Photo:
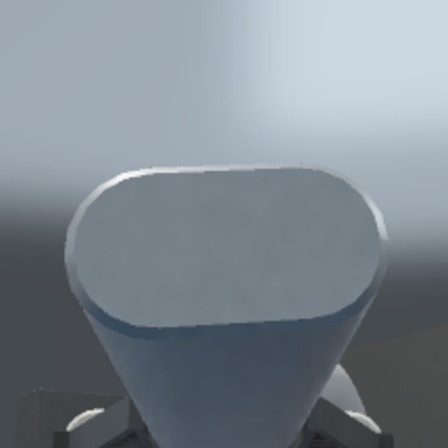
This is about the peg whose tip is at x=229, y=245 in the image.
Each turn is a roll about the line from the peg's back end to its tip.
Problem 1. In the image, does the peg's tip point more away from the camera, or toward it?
toward

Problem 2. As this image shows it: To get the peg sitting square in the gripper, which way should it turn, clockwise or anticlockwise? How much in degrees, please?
clockwise, 4.9°
